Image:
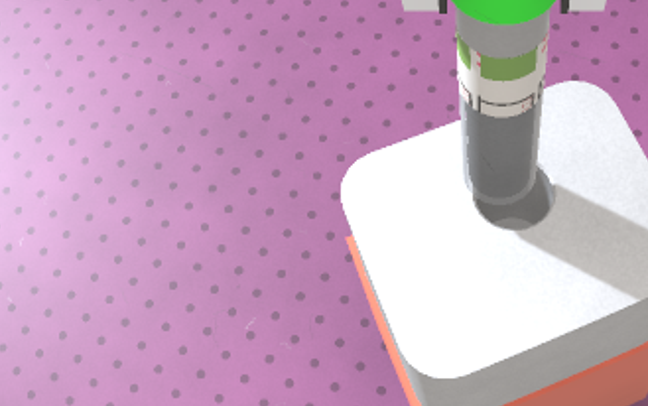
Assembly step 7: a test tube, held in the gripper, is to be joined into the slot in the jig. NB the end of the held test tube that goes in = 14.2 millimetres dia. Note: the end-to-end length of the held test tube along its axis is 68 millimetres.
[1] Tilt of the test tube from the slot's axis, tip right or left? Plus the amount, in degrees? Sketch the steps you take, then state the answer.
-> Tip at [499, 174]
50 mm back along its center line: [502, 21]
If it were straight, that would be at [500, 26]
The difference has a component of 2.2 px right
At about 6.58 px/mm, that's 2.2 / 6.58 = 0.3 mm
Its top leans asin(0.3 / 50) = 0° that way
Final answer: 0°
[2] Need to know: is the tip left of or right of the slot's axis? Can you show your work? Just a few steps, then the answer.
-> Tip at [499, 174], slot at [514, 192]
Gap along the axis ≈ 6.8 mm
Pushed straight in, it lands at [499, 190]
Its miss has a component of 14.7 px left
Scale that way ≈ 4.96 px/mm
Offset = 14.7 / 4.96 = 3.0 mm
Final answer: left
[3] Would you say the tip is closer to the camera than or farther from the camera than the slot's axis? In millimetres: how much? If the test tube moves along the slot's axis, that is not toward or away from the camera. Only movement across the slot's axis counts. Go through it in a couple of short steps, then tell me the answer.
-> Tip at [499, 174], slot at [514, 192]
Gap along the axis ≈ 6.8 mm
Pushed straight in, it lands at [499, 190]
Its miss has a component of 2.0 px farther from the camera
Scale that way ≈ 4.47 px/mm
Offset = 2.0 / 4.47 = 0.4 mm
Final answer: 0.4 mm farther
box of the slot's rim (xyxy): [475, 157, 553, 228]
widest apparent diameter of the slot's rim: 78 px
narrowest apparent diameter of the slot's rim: 70 px
